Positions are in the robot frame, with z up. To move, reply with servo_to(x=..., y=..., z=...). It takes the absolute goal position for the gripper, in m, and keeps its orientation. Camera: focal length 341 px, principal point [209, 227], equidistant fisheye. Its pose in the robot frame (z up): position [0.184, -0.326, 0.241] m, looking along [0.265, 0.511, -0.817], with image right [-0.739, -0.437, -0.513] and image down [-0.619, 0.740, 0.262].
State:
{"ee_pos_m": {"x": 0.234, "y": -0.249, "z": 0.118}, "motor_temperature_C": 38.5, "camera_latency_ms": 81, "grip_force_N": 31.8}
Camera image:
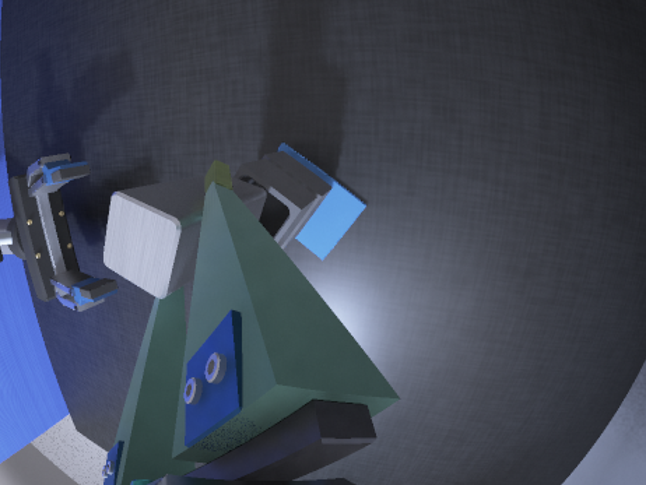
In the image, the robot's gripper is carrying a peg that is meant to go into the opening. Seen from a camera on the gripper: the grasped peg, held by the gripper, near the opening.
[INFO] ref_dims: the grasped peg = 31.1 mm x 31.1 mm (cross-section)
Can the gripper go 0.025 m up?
servo_to(x=0.234, y=-0.249, z=0.143)
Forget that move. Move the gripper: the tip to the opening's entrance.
servo_to(x=0.224, y=-0.249, z=0.114)
